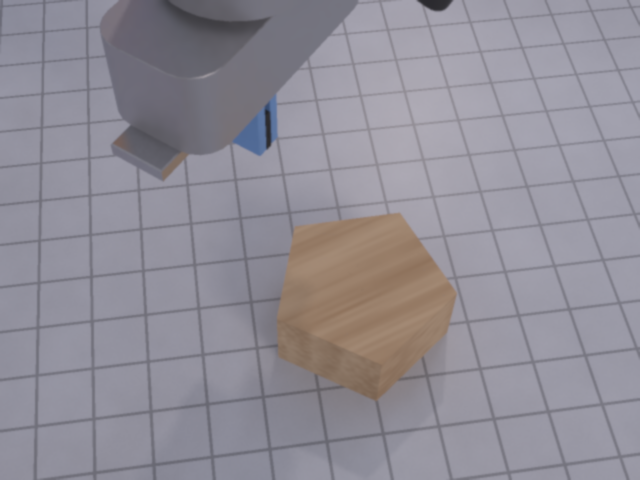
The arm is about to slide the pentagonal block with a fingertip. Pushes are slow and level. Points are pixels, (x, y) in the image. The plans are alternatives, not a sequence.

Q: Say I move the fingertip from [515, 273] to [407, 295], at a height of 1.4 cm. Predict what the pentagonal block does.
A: It slides along with almost no turn.

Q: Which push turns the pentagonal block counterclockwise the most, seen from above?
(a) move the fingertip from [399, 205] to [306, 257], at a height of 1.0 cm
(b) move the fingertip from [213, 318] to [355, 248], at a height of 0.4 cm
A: (a)

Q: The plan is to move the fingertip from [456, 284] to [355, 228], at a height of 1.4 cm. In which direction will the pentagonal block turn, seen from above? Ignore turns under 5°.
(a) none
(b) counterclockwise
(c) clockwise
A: b

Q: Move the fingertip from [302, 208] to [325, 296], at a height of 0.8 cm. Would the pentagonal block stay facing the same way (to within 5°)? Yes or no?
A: No

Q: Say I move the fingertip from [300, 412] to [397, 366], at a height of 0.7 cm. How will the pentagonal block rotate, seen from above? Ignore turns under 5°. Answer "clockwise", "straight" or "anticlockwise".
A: anticlockwise

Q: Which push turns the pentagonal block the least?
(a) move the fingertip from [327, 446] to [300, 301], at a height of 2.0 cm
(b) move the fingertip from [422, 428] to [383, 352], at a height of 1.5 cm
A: (b)
